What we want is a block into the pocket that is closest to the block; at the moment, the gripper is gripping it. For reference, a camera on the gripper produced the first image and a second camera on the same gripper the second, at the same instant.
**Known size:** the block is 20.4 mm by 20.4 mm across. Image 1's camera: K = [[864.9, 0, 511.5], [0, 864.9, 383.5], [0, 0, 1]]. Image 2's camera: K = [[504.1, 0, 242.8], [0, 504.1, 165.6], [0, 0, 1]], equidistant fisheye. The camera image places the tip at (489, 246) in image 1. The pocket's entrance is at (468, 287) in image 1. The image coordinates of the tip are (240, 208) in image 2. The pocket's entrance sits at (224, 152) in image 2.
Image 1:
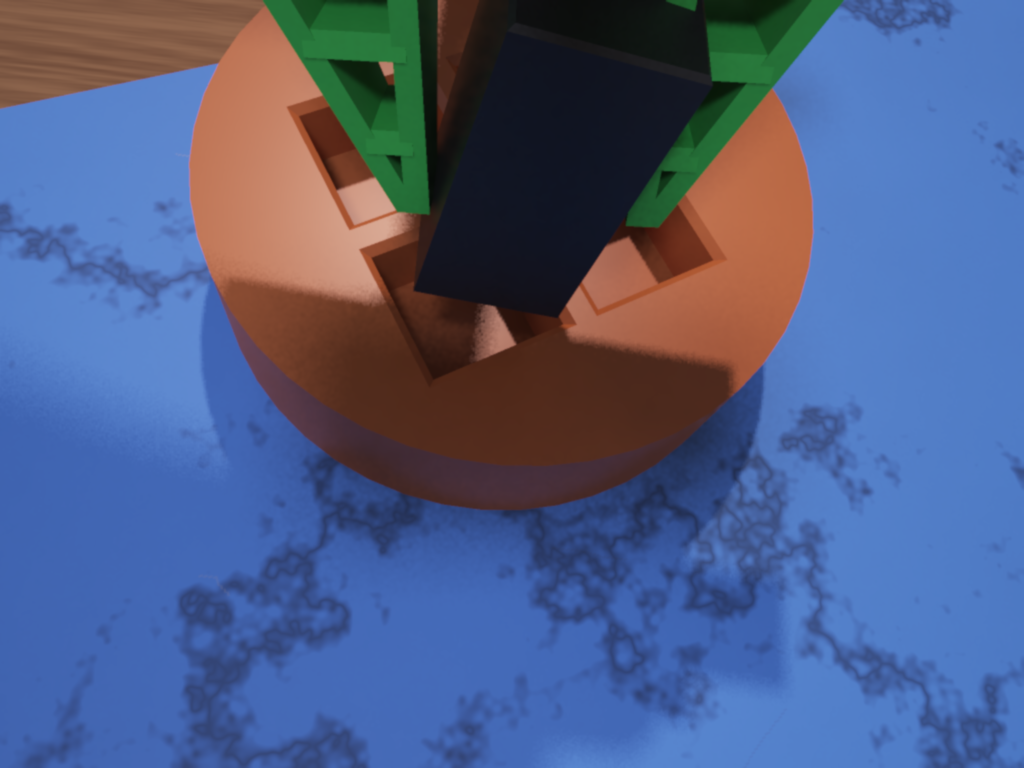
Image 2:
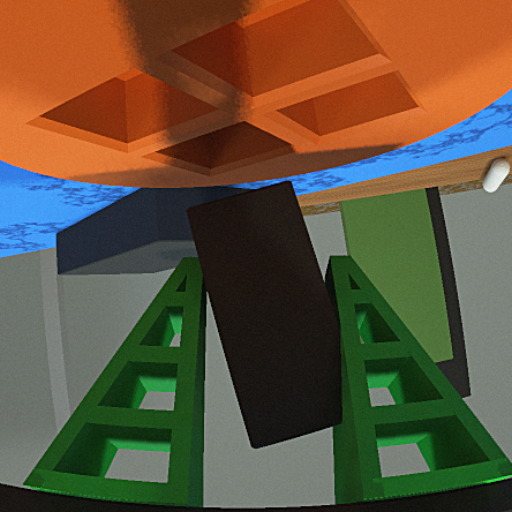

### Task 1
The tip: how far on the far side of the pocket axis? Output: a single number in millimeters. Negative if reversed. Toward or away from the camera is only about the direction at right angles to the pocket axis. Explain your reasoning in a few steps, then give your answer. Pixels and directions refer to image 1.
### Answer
Image 1: tip at (489, 246), pocket at (468, 287)
Image 2: tip at (240, 208), pocket at (224, 152)
Let g be the gap along the axis, d the offset away from image 1's camera, and s the offset to the right in image 1
s ≈ 1.9 mm
In image 1 it looks 6.2 mm out along the axis: 0.47 g + 0.88 d - 0.01 s = 6.2
In image 2 it looks 11.8 mm out along the axis: 0.95 g - 0.31 d + 0.03 s = 11.8
Solving: g = 12.5 mm, d = 0.4 mm
Final answer: 0.4
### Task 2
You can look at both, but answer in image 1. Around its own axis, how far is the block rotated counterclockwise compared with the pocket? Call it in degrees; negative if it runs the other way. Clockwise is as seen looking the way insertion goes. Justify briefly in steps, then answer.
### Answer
Across its tip, its midline runs from (422, 233) to (552, 259)
Matched to the pocket, that would run from (429, 263) to (544, 230)
So it's rolled about 31° clockwise
Final answer: -31
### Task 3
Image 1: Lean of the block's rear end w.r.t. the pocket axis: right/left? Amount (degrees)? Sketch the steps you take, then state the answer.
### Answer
Tip at (489, 246)
30 mm back along its center line: (559, 95)
If it were straight, that would be at (518, 108)
The difference has a component of 37.6 px right
At about 8.95 px/mm, that's 37.6 / 8.95 = 4.2 mm
Its rear end leans asin(4.2 / 30) = 8° that way, so its tip points left
Final answer: Right, 8°
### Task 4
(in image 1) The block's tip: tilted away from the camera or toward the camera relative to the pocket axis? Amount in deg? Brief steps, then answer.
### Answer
Tip at (489, 246)
30 mm back along its center line: (559, 95)
If it were straight, that would be at (518, 108)
The difference has a component of 24.5 px away from the camera
At about 7.17 px/mm, that's 24.5 / 7.17 = 3.4 mm
Its rear end leans asin(3.4 / 30) = 7° that way, so its tip points toward the camera
Final answer: Toward, 7°
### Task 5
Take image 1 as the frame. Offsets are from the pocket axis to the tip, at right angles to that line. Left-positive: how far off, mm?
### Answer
-1.9 mm
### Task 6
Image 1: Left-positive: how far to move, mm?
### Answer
1.9 mm
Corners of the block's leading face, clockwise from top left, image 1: (428, 179), (553, 207), (552, 316), (417, 290)
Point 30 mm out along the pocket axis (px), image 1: (489, 174)
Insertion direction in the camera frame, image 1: [-0.13, 0.36, 0.92]
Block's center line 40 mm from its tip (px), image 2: (296, 398)
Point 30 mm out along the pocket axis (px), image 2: (241, 294)
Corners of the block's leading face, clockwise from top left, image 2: (188, 207), (287, 180), (283, 209), (200, 232)
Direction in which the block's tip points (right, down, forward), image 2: [-0.27, -0.89, 0.36]
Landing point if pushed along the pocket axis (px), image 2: (233, 151)
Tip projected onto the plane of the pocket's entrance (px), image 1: (480, 287)
